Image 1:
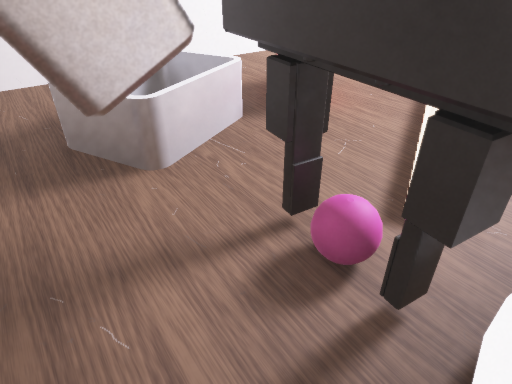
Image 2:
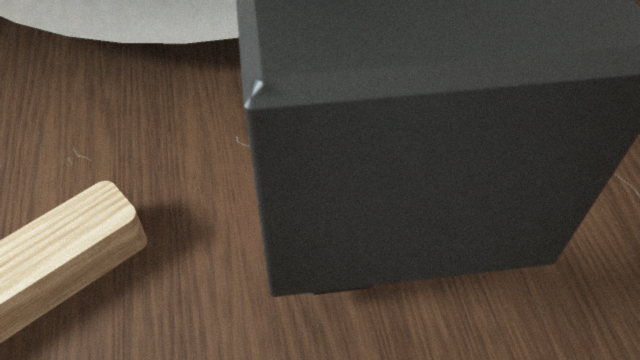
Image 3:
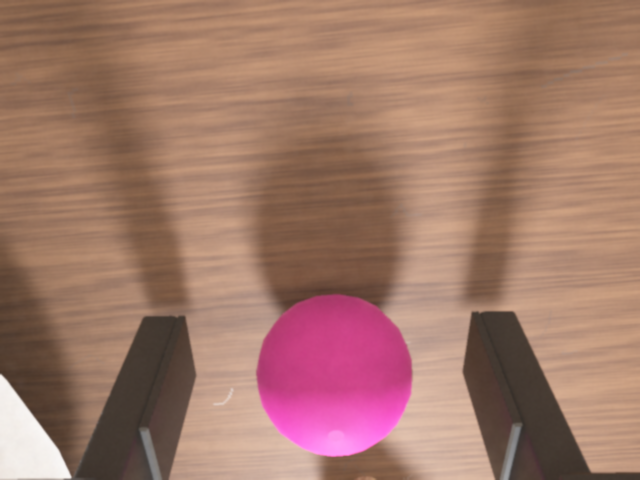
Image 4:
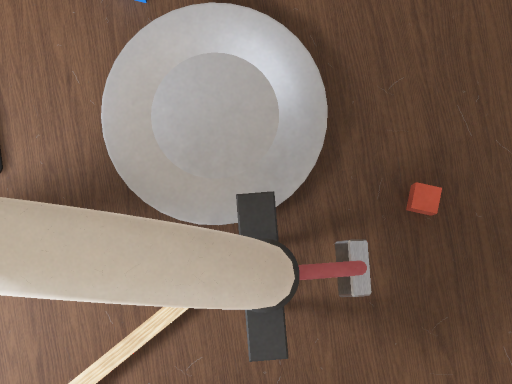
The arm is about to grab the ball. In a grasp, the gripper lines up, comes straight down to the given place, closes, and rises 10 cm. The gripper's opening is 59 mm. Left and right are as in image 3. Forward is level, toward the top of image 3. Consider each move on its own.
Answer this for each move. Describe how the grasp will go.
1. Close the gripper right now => It's held firmly, and lifts cleanly.
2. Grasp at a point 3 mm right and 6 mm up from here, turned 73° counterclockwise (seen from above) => It's held firmly, and lifts cleanly.
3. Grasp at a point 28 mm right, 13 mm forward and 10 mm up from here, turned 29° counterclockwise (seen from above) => A finger hits the ball on the way in.
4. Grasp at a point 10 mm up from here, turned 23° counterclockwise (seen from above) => It's held firmly, and lifts cleanly.
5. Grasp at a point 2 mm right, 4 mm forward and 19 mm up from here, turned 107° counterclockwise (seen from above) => It slips out of the fingers as they lift.
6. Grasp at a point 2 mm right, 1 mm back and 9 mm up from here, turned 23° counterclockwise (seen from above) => It's held firmly, and lifts cleanly.
